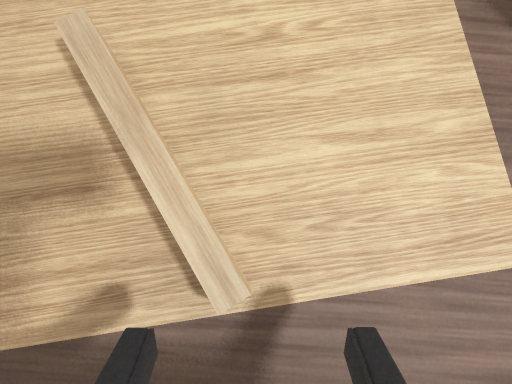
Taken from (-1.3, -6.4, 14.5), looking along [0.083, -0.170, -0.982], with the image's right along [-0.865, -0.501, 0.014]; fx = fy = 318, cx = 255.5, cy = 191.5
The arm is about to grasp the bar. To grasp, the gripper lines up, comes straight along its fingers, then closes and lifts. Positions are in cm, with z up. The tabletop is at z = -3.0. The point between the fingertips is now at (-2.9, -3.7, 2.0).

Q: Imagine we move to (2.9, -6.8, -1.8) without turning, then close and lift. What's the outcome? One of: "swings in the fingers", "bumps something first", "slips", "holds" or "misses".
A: holds

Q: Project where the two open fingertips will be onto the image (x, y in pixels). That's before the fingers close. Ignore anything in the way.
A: (117, 203) and (251, 203)

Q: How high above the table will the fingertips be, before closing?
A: 1.2 cm
